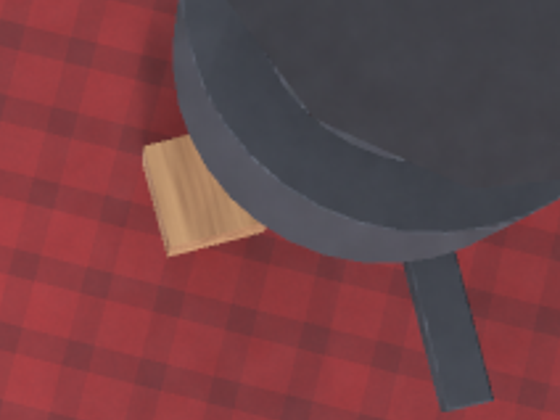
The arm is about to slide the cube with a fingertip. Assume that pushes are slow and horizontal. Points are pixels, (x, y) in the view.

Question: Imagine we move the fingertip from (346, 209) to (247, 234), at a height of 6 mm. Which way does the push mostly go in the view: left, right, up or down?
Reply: left

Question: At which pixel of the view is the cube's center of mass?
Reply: (204, 190)

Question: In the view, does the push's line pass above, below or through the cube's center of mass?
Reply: Below it

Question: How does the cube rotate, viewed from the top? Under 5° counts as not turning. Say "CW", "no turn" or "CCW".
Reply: CW
